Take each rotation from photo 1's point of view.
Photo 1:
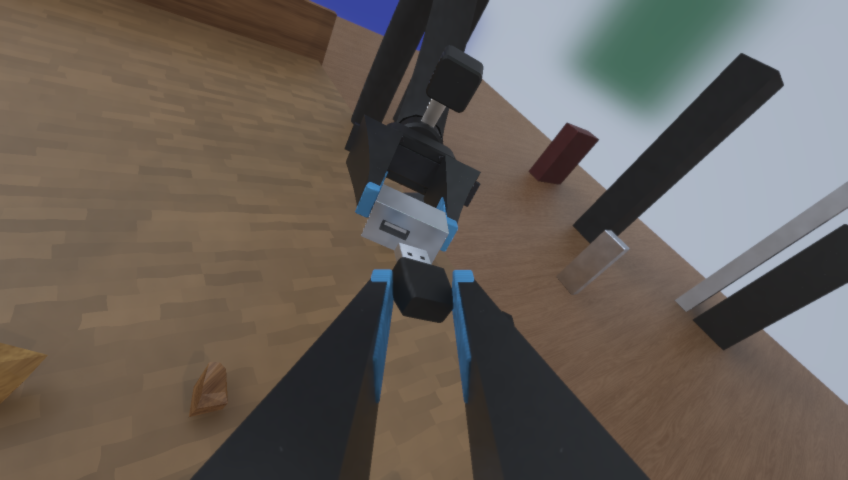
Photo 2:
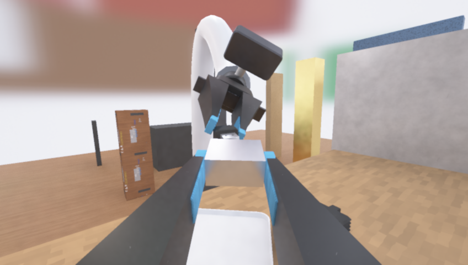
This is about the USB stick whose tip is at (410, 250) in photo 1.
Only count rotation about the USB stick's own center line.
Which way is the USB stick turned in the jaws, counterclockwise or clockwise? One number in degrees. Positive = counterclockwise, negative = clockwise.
-29
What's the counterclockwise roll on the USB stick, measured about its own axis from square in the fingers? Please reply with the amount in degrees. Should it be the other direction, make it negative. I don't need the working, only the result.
-29
